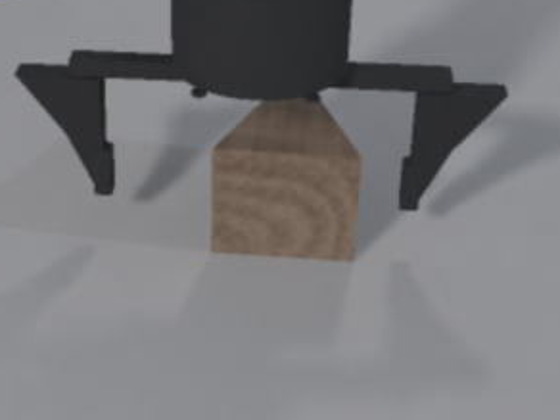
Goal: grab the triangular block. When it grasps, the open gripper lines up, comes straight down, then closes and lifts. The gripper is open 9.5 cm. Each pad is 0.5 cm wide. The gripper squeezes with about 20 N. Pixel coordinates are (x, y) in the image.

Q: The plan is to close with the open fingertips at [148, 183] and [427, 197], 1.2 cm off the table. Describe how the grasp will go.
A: It's held firmly, and lifts cleanly.
